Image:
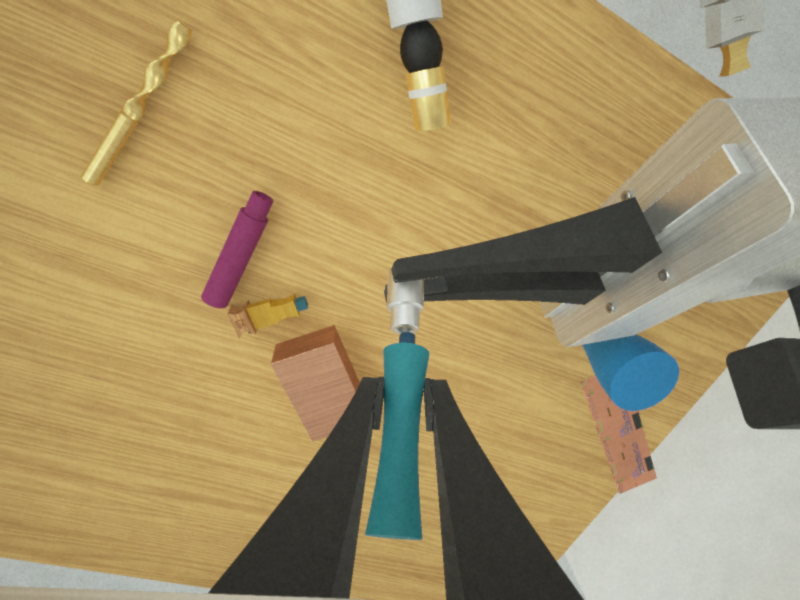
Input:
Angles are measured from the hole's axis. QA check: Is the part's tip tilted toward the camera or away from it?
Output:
The tip is tilted 8° away from the camera.

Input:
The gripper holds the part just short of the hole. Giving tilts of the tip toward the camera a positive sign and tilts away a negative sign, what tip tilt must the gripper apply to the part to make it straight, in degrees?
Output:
+8°

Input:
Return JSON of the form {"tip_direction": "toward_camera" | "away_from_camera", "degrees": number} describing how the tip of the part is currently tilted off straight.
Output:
{"tip_direction": "away_from_camera", "degrees": 8}

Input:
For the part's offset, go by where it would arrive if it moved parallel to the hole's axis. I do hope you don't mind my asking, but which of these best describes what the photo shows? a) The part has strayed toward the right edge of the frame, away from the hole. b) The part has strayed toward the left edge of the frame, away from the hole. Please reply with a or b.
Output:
a

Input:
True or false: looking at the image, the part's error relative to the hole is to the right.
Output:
True

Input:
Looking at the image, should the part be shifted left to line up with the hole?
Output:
Yes

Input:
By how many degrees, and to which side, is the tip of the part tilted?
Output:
2° to the right

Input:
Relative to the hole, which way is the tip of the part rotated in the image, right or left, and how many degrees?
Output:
Right, 2 degrees
